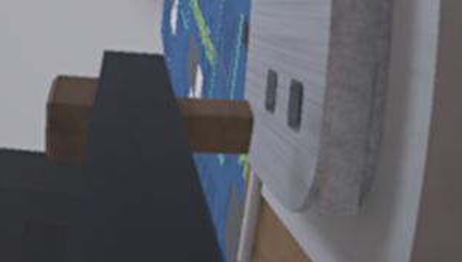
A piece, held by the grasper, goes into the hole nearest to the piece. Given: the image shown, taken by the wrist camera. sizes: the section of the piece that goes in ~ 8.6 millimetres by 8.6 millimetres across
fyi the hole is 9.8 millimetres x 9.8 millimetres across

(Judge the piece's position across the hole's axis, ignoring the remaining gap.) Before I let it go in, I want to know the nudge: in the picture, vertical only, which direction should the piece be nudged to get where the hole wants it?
Up
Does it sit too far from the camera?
Yes.
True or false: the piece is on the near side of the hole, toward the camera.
False
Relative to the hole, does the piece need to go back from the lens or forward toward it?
Forward toward the lens, 2.0 mm.
